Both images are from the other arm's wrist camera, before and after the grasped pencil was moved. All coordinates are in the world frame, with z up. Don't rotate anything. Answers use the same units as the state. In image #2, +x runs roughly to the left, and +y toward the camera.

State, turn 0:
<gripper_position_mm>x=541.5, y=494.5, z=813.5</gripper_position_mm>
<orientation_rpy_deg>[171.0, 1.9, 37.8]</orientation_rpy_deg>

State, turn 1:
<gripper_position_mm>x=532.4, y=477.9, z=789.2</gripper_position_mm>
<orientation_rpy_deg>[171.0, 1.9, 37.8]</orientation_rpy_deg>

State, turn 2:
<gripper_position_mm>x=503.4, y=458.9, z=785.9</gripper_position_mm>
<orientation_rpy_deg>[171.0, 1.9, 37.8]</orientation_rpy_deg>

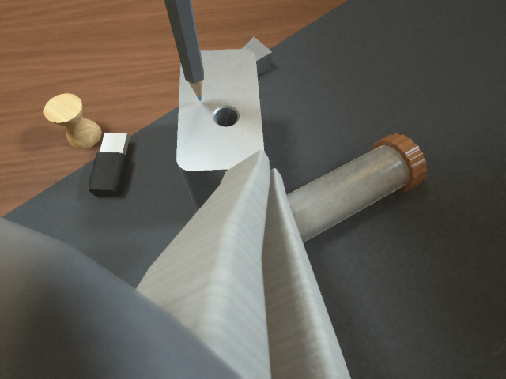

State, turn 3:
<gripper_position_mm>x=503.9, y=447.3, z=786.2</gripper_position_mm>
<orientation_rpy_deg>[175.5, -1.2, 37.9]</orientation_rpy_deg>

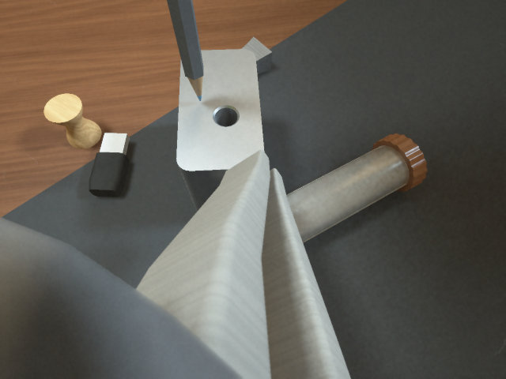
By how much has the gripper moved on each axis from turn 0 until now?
x=-37.6, y=-47.2, z=-27.3

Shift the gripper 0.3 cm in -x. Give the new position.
x=500.9, y=447.3, z=786.2
